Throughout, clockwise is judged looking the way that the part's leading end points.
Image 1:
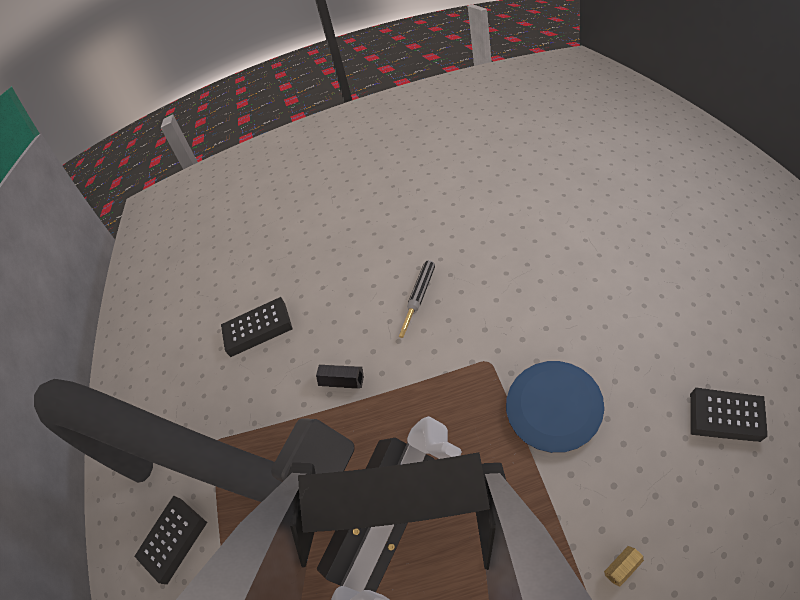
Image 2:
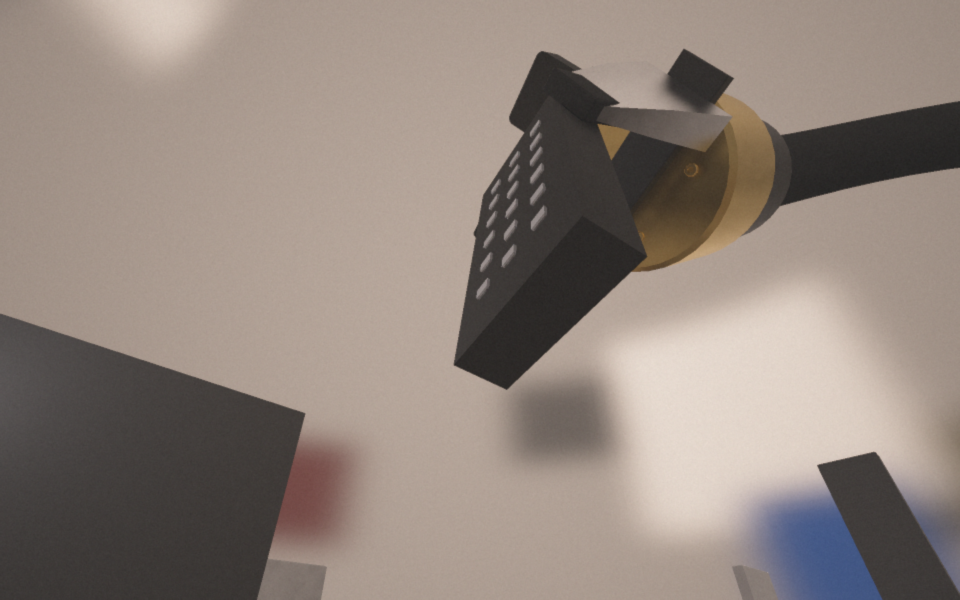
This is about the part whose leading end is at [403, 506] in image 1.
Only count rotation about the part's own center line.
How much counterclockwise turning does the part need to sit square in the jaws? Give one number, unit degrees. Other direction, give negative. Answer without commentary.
-7.8

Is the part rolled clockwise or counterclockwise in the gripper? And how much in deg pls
counterclockwise, 7.8°
